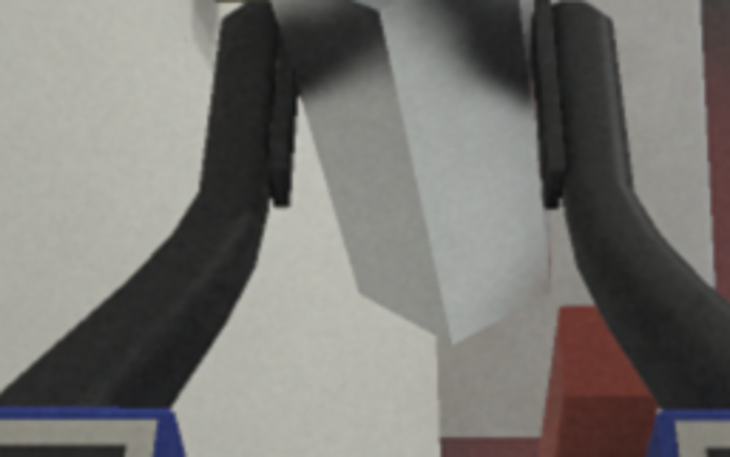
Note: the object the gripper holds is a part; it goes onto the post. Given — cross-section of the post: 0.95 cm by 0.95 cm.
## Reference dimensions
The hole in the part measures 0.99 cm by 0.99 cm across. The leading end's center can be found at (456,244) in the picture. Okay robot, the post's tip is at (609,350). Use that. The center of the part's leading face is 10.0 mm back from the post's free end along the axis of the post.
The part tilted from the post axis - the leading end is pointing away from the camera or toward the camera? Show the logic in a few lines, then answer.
Leading end at (456,244)
30 mm back along its center line: (419,49)
If it were straight, that would be at (464,46)
The difference has a component of 7.8 px toward the camera
At about 9.68 px/mm, that's 7.8 / 9.68 = 0.8 mm
Its rear end leans asin(0.8 / 30) = 2° that way, so its leading end points away from the camera
Final answer: Away
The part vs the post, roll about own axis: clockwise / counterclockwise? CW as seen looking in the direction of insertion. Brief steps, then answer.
Across its leading end, its midline runs from (363,246) to (551,243)
Matched to the post, that would run from (363,250) to (551,238)
So it's rolled about 3° clockwise
Final answer: Clockwise
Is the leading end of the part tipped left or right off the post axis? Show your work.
Leading end at (456,244)
30 mm back along its center line: (419,49)
If it were straight, that would be at (464,46)
The difference has a component of 44.4 px left
At about 12.29 px/mm, that's 44.4 / 12.29 = 3.6 mm
Its rear end leans asin(3.6 / 30) = 7° that way, so its leading end points right
Final answer: Right
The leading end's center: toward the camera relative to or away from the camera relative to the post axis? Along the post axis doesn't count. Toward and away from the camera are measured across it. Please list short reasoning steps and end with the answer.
Leading end at (456,244), post at (609,350)
Gap along the axis ≈ 10.0 mm
Pushed straight on, it lands at (454,298)
Its miss has a component of 28.3 px away from the camera
Scale that way ≈ 9.21 px/mm
Offset = 28.3 / 9.21 = 3.1 mm
Final answer: Away
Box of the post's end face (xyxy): [557, 305, 663, 396]
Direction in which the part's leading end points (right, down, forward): [0.12, 0.71, 0.70]
